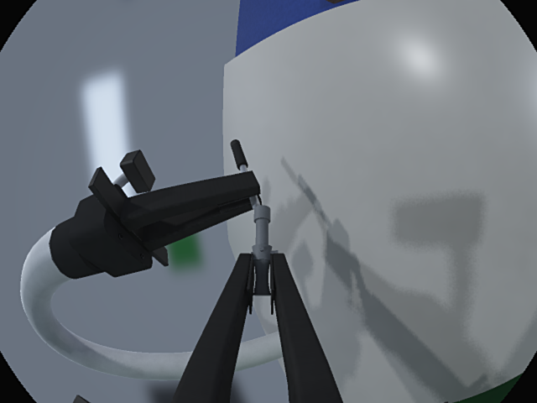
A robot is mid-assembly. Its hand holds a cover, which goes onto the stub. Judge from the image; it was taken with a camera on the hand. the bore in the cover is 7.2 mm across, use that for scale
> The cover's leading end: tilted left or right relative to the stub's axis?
right
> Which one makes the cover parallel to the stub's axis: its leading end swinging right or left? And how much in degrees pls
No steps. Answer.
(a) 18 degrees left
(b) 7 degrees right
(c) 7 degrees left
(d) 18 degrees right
a
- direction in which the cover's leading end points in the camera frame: [-0.01, -0.85, 0.52]
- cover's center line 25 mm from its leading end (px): (262, 239)
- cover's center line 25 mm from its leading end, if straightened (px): (272, 235)
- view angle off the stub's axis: 51 degrees
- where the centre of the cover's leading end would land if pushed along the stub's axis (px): (261, 205)
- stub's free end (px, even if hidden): (256, 208)
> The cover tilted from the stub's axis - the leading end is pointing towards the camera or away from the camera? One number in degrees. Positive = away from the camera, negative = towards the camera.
-7
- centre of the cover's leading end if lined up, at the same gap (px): (258, 211)
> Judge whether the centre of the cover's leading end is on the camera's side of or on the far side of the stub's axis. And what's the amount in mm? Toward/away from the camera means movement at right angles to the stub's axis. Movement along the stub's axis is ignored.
1.1 mm to the camera's side
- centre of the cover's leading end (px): (262, 209)
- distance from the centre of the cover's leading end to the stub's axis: 3.9 mm
